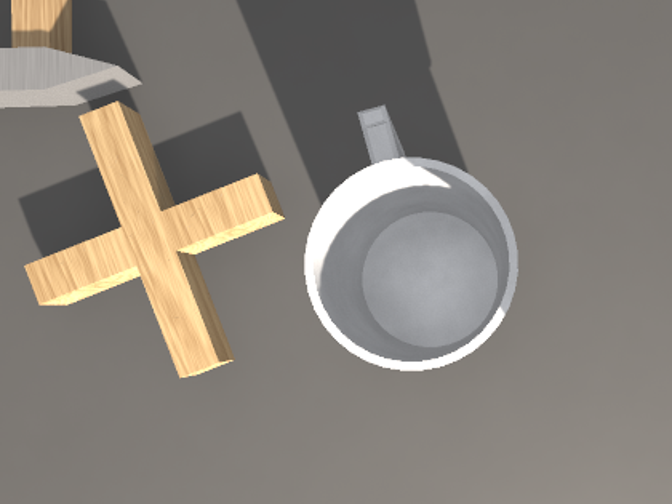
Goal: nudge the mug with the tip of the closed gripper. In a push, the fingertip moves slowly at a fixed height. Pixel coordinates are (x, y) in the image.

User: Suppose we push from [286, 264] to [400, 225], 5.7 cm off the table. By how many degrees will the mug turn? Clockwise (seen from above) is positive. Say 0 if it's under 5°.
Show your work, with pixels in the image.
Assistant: In the image, it goes mostly right.
The center of mass is at [420, 262].
The push's line passes above the center of mass.
Pushing right, above the center of mass, turns it clockwise.
Answer: 35
